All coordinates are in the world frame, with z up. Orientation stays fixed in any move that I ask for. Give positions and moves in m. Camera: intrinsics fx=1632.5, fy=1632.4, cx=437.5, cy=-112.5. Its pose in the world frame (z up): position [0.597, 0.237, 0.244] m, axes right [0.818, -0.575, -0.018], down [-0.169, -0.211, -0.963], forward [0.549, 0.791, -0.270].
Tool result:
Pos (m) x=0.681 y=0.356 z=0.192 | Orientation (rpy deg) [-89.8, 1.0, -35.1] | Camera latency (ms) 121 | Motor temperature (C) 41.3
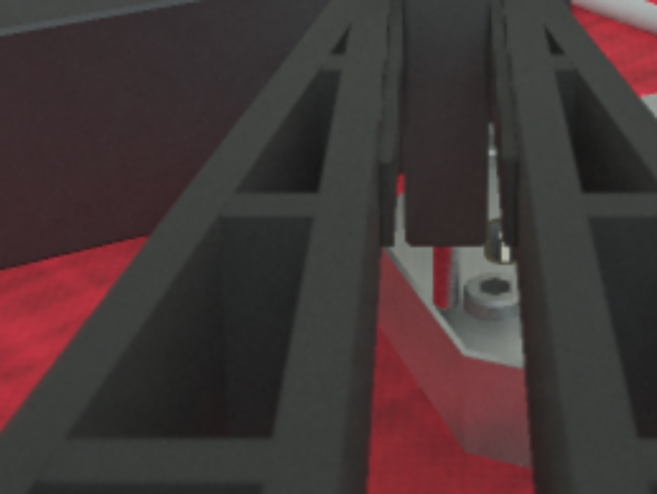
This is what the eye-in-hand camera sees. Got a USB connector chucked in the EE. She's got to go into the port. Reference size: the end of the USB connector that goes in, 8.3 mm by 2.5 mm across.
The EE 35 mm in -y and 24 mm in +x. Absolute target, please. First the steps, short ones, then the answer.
Now at x=0.681 y=0.356 z=0.192
Move by x=0.024 y=-0.035 z=0.000
x: 0.681 + 0.024 = 0.705
y: 0.356 - 0.035 = 0.321
z: 0.192 + 0.000 = 0.192
Final answer: x=0.705 y=0.321 z=0.192
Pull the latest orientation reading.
[-89.8, 1.0, -35.1]
